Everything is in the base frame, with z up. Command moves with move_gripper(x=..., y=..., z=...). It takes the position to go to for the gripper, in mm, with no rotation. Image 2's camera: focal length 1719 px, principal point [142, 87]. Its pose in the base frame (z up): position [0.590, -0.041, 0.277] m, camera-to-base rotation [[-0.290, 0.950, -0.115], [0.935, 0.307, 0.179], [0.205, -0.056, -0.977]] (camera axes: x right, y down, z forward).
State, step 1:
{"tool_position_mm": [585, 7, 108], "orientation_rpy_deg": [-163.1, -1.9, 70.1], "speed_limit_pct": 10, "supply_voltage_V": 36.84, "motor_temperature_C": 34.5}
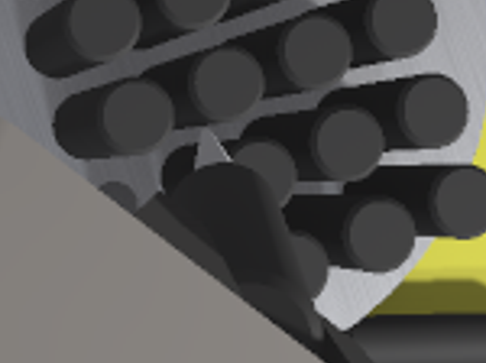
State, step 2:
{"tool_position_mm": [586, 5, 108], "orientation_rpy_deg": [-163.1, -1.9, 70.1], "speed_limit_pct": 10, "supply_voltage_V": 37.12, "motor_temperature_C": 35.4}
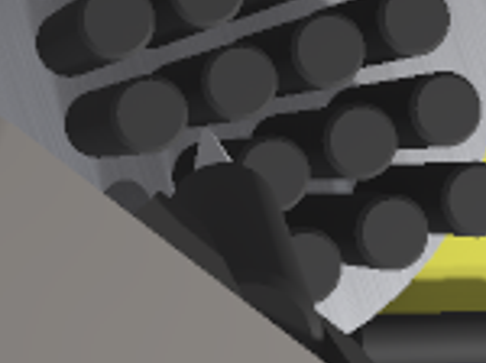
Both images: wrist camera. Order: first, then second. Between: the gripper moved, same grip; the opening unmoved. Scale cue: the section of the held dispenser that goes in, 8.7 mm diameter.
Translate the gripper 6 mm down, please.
move_gripper(x=586, y=5, z=102)
